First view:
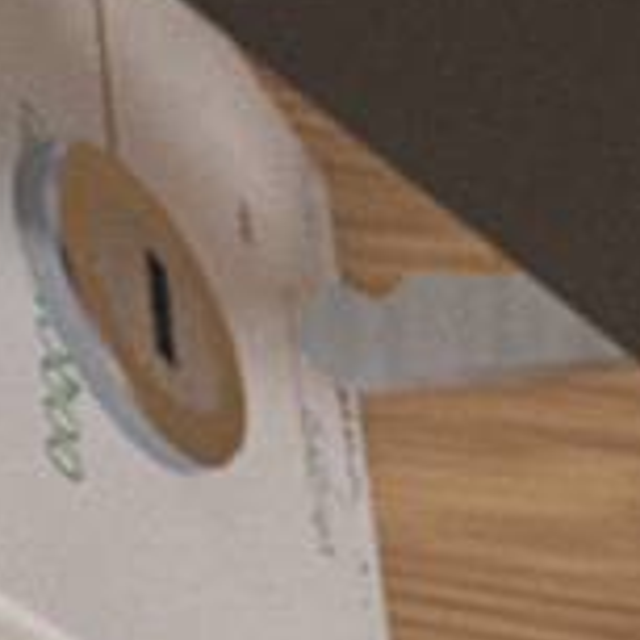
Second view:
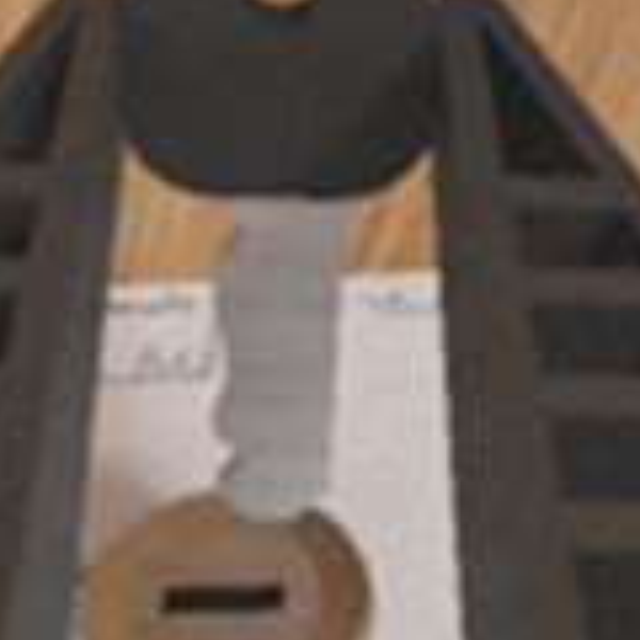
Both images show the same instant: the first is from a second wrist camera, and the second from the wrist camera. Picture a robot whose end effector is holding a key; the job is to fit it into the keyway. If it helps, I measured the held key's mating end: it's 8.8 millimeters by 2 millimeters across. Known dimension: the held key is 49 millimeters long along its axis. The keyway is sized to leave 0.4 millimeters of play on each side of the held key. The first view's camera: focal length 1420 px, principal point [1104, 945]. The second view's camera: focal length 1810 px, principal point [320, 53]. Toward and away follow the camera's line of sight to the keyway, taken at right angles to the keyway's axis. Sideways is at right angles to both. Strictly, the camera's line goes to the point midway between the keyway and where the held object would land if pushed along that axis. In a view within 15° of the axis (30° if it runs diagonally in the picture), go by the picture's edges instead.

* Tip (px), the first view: [301, 337]
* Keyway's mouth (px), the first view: [160, 309]
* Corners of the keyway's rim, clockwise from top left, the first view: [143, 243], [166, 268], [178, 375], [154, 352]
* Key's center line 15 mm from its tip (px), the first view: [504, 320]
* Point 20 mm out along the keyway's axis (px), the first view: [429, 256]
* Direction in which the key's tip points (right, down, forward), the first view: [-0.99, 0.10, -0.03]
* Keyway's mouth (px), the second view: [223, 598]
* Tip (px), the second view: [268, 509]
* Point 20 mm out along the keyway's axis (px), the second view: [183, 416]
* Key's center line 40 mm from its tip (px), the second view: [279, 66]
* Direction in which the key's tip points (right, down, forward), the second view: [-0.03, 0.81, 0.58]
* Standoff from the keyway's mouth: 9.9 mm
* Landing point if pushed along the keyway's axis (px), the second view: [284, 596]
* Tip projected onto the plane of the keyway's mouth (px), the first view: [167, 364]

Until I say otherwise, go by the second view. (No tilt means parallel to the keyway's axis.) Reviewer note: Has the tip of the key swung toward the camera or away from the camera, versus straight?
The tip has swung 2° away from the camera.

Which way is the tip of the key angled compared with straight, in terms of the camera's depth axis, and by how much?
Away from the camera, 2°

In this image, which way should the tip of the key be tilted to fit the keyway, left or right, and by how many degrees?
Right, 8 degrees

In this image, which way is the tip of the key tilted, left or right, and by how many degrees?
Left, 8 degrees

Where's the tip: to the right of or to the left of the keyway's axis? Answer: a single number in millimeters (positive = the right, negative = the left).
4.6

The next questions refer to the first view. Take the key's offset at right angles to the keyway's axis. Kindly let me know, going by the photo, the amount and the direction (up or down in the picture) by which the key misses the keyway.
Down, 3.6 mm

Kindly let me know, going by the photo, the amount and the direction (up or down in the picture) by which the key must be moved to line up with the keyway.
Up, 3.6 mm

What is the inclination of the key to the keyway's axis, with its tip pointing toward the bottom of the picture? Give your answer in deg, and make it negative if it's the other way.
-6
